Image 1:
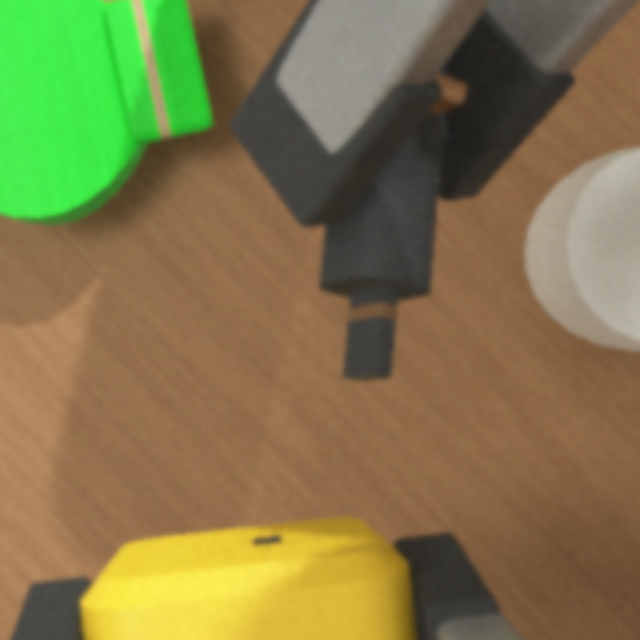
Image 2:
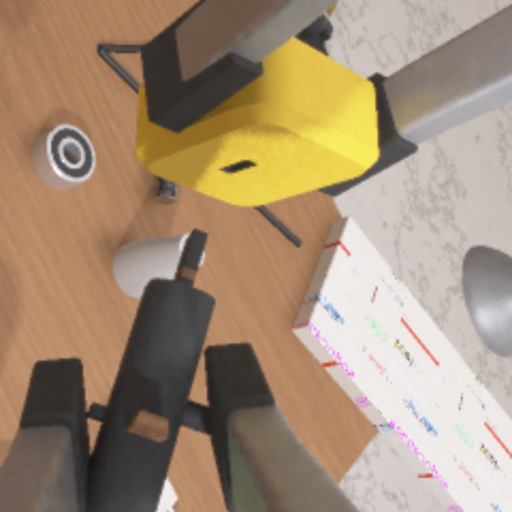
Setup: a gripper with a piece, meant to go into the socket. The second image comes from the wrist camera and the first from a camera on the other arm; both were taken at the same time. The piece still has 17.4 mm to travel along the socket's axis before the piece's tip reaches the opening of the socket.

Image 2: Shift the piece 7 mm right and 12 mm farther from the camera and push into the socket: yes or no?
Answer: No. Swing the piece's tail end 14 deg right and 4 deg farther from the camera, pivoting on its leading end. Roll it 31 deg clockwise, as seen from its tail end. Then make that move, and guide it straight in.
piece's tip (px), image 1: x=366, y=378
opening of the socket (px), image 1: x=267, y=540
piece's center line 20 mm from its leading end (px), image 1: x=380, y=211
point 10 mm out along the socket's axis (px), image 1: x=257, y=454
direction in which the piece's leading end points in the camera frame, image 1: [-0.10, 0.97, -0.20]
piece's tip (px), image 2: x=197, y=236
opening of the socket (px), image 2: x=238, y=166
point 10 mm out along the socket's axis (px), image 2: x=237, y=218
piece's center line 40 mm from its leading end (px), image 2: x=122, y=484
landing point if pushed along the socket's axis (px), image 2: x=199, y=139
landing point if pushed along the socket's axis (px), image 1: x=384, y=531
